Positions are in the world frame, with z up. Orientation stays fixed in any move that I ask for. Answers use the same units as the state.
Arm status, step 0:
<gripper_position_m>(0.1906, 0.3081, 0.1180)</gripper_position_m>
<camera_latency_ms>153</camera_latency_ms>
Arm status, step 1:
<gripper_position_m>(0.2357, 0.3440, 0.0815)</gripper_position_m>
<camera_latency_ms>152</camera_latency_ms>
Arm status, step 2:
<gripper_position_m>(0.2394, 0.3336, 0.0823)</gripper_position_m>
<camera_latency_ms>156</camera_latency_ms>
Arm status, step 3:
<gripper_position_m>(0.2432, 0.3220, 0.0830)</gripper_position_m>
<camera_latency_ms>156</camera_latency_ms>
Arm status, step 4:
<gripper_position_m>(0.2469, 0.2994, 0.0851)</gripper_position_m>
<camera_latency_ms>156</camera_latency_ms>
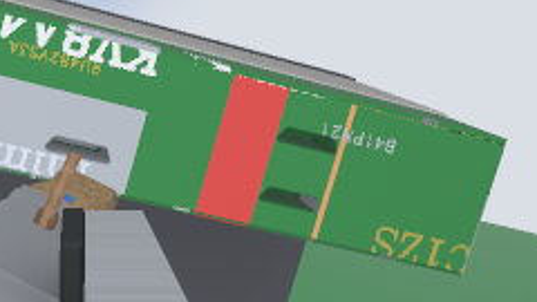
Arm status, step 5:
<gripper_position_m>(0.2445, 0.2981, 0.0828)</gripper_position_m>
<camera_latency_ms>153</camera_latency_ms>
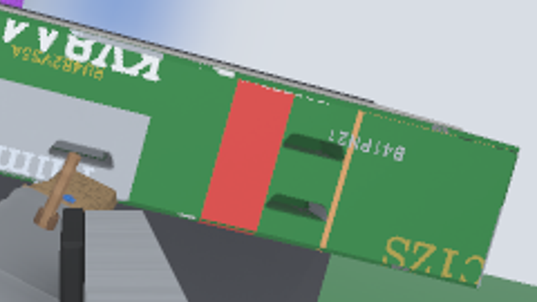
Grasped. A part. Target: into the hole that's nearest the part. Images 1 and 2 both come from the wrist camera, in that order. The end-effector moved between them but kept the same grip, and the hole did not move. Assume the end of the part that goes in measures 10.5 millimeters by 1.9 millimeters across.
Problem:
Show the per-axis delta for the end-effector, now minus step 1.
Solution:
(0.0088, -0.0459, 0.0013)
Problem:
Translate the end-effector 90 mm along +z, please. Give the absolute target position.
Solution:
(0.2445, 0.2981, 0.1728)
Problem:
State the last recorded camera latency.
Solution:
153 ms
